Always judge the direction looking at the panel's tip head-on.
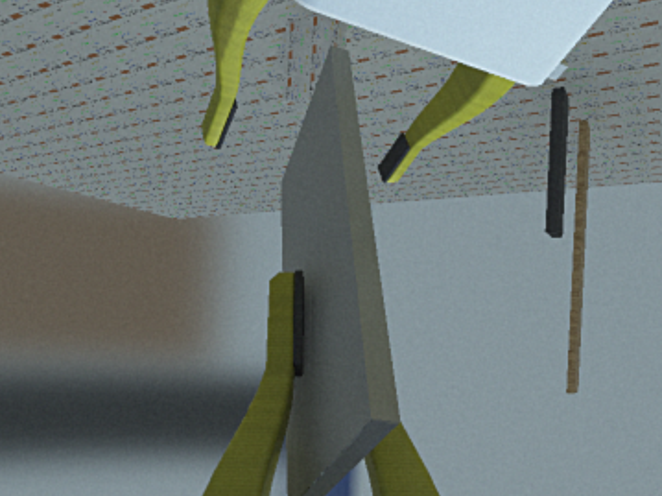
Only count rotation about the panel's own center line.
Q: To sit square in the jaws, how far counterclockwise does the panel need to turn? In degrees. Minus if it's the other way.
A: -18
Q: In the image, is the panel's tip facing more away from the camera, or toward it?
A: Away
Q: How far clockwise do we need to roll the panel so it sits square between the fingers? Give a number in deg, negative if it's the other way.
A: 18
